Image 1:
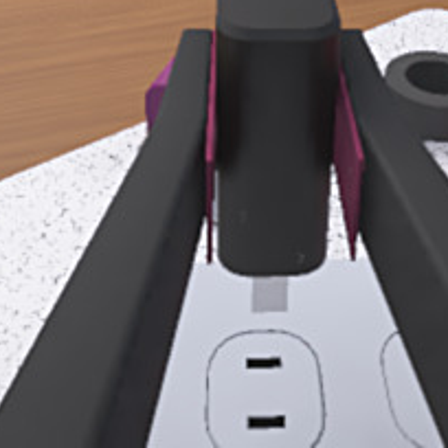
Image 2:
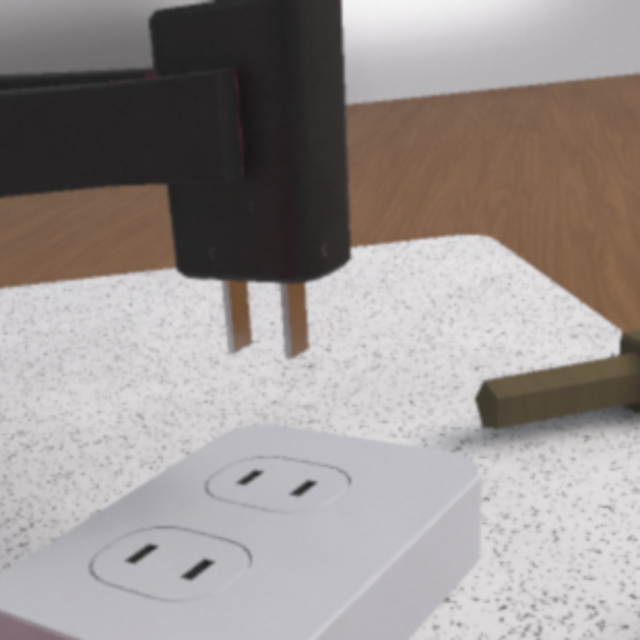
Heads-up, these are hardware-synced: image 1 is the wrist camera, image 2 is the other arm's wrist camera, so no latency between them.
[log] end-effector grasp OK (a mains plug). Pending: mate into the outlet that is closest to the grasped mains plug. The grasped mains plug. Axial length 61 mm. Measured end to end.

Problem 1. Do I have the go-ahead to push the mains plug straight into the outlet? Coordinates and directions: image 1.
Yes. It's lined up and straight, so push it straight in.
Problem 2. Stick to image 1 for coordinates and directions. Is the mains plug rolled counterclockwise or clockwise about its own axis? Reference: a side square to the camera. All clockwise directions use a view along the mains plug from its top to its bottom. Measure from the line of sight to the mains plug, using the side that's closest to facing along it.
counterclockwise
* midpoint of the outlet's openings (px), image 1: (264, 391)
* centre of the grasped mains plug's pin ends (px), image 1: (267, 282)
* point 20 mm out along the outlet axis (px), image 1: (267, 314)
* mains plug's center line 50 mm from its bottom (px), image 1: (274, 45)
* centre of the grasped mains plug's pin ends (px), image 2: (268, 352)
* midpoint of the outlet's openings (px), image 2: (276, 482)
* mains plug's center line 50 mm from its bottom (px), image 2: (247, 68)
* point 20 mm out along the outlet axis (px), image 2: (269, 389)
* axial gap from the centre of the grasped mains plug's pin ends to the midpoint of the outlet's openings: 27.6 mm
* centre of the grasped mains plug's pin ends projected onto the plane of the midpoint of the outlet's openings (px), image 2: (277, 483)
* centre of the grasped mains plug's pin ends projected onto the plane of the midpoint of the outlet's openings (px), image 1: (264, 389)
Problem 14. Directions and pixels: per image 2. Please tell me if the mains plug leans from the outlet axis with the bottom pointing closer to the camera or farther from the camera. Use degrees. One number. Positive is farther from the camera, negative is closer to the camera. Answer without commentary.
-0.1
